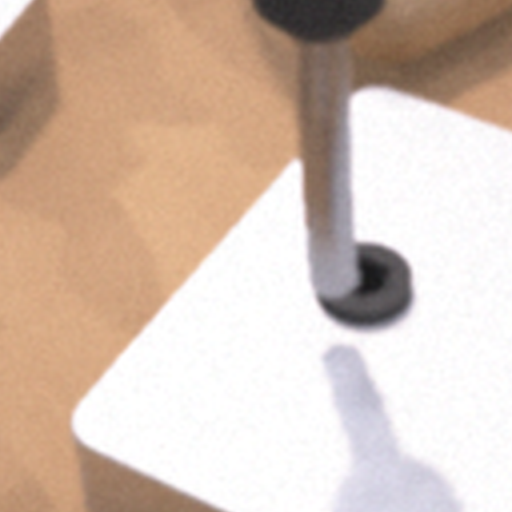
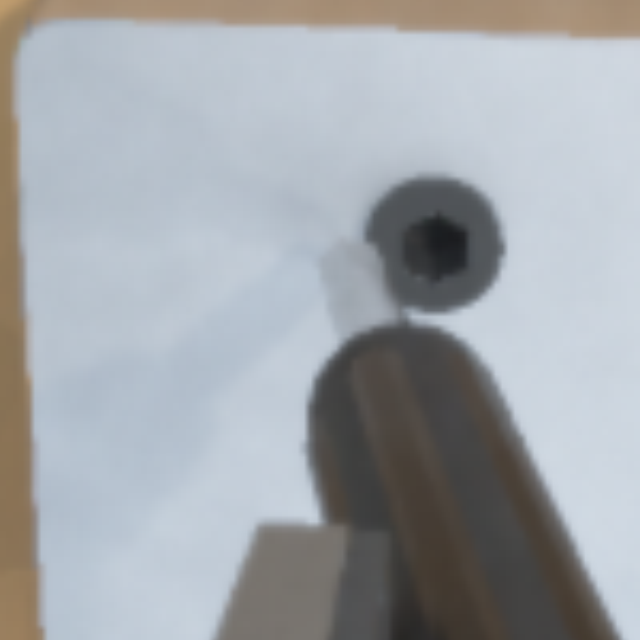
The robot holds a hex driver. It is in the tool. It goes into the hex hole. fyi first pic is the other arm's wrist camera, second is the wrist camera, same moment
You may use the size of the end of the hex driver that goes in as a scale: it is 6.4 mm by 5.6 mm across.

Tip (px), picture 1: (331, 285)
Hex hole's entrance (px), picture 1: (363, 275)
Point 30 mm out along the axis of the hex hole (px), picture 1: (367, 95)
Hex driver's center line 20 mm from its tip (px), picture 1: (325, 149)
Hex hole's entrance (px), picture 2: (435, 250)
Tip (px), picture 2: (350, 267)
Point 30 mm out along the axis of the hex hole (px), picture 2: (444, 383)
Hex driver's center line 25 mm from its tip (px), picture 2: (381, 352)
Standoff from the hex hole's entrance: 5.4 mm
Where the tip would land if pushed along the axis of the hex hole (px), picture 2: (350, 246)
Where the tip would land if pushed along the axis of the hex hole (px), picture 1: (331, 314)
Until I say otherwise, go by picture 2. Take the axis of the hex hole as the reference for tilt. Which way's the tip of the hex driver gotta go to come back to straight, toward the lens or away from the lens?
Toward
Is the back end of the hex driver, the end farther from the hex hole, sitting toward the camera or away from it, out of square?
Toward the camera
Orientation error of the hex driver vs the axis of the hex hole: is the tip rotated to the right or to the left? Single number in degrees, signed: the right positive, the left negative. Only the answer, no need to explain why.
-6
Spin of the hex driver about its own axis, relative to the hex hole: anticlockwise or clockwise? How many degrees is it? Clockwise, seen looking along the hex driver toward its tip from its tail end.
19 degrees anticlockwise
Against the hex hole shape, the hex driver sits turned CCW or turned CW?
CCW
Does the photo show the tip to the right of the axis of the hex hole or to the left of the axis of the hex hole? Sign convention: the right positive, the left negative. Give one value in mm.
-8.0
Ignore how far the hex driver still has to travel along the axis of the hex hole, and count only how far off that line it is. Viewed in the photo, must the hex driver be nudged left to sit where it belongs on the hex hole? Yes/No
No
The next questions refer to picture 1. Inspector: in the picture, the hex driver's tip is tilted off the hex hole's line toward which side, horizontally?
Right
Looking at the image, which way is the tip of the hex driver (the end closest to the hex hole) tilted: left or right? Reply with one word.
right
